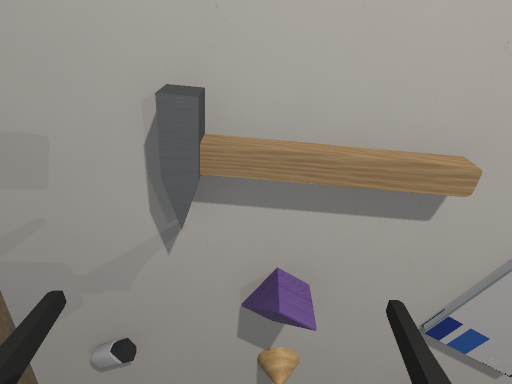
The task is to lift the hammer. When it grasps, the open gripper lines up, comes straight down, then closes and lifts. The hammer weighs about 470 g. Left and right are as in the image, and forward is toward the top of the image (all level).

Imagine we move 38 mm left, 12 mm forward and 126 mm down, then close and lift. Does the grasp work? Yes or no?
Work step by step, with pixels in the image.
Open fingertips: [105, 130] and [267, 134]
Their height above the table: 23 mm
Way in: clear.
The fingers overlap it by 3 mm from their tips.
Width at the pads: 26 mm
Once gripped, the pads press on it about 5° from head-on.
Weight: about 470 g
Center of mass: [201, 151], 21 mm horizontally from the middle of where it's gripped
The pads can hold that.
Answer: Yes

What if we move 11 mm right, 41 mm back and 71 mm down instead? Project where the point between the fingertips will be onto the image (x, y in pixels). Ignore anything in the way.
[260, 253]

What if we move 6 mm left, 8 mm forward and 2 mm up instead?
[202, 288]

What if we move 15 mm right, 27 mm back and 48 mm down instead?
[267, 261]

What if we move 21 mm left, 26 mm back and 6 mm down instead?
[175, 334]

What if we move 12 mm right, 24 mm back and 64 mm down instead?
[261, 237]

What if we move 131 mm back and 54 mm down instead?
[242, 374]

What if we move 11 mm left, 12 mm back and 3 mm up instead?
[192, 330]
